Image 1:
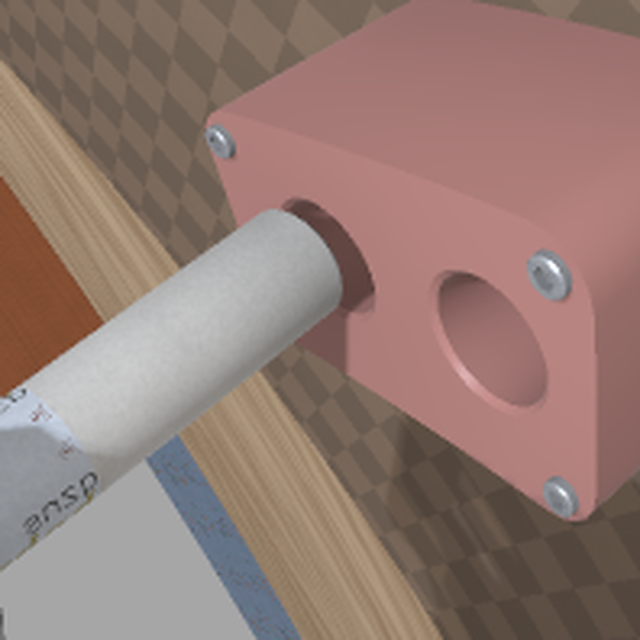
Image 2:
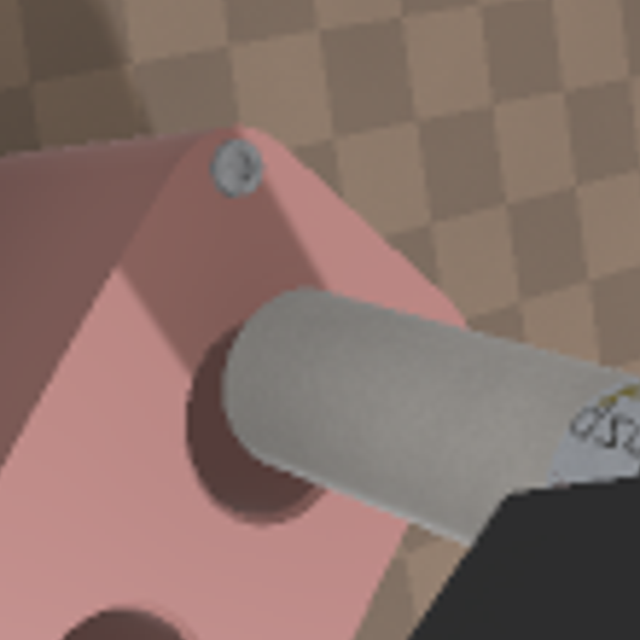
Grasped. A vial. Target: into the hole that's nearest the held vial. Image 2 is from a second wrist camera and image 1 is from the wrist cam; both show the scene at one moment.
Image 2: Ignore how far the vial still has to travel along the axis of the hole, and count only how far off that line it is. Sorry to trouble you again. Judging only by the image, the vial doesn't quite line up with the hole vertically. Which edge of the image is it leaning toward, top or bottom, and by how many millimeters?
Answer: Top, 5 mm
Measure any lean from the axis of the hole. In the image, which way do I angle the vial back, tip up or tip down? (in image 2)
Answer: Tip down
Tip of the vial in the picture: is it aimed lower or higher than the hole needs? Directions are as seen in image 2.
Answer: higher
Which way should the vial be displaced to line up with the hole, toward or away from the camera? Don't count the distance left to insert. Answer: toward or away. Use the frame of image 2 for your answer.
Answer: toward
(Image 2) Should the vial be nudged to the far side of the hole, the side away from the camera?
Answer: No
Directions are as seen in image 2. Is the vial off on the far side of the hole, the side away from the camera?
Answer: Yes
